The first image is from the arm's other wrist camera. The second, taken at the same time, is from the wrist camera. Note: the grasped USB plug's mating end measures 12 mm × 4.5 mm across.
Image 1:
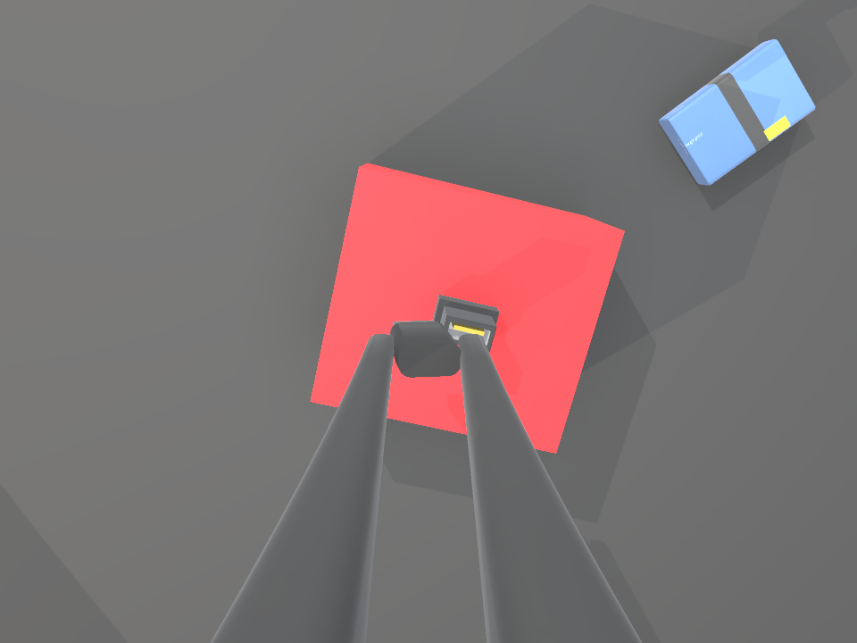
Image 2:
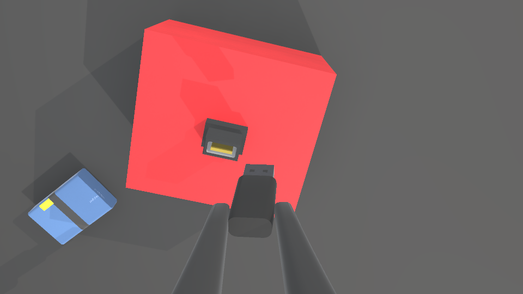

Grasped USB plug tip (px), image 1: (413, 328)
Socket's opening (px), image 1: (468, 334)
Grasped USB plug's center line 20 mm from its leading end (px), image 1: (420, 342)
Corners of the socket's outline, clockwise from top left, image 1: (450, 321), (490, 330), (486, 346), (446, 337)
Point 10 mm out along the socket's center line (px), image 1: (471, 343)
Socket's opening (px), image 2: (221, 149)
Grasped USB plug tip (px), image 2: (260, 168)
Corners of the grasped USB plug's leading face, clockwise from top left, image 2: (245, 163), (274, 164), (274, 173), (245, 172)
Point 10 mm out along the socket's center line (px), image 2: (219, 159)
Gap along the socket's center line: 10.0 mm
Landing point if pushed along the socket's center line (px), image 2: (260, 159)
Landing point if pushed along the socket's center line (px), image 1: (413, 319)
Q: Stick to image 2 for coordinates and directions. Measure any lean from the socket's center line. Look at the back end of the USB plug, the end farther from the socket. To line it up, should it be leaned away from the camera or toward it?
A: Toward it
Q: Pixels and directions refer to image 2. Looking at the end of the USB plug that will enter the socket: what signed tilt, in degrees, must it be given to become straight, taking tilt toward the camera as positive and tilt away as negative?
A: -5°
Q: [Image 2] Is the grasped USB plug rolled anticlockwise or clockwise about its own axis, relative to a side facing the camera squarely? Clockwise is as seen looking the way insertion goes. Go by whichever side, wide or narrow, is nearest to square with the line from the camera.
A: Anticlockwise
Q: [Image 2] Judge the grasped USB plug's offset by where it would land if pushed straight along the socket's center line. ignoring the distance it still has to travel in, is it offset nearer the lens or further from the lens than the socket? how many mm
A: further from the lens, 2.3 mm
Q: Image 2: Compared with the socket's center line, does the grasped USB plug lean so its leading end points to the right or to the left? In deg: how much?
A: Right, 4°
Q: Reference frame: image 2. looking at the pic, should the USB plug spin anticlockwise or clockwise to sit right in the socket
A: clockwise
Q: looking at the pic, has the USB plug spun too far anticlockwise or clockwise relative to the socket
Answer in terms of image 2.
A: anticlockwise
